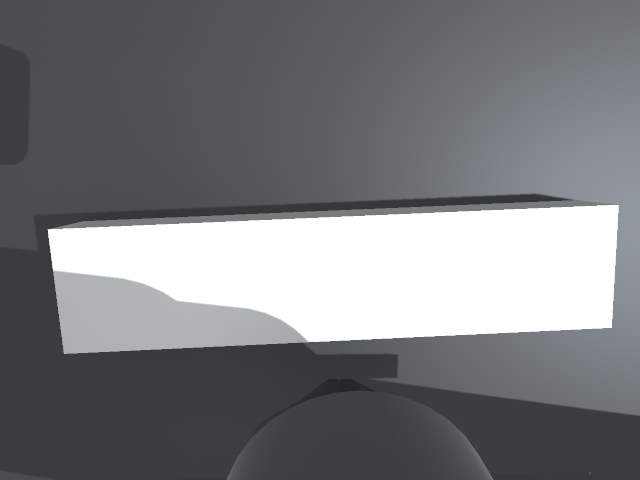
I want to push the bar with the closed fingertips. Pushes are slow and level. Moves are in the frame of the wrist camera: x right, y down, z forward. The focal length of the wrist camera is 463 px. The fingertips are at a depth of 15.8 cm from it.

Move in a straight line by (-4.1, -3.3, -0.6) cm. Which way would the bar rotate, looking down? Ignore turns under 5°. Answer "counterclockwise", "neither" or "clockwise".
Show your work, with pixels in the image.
The push goes from (339, 387) to (217, 293).
In the image, it goes mostly left.
The center of mass is at (336, 272).
The push's line passes below the center of mass.
Pushing left, below the center of mass, turns it clockwise.
Answer: clockwise

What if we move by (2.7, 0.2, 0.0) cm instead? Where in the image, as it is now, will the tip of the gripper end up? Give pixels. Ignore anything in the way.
(419, 394)
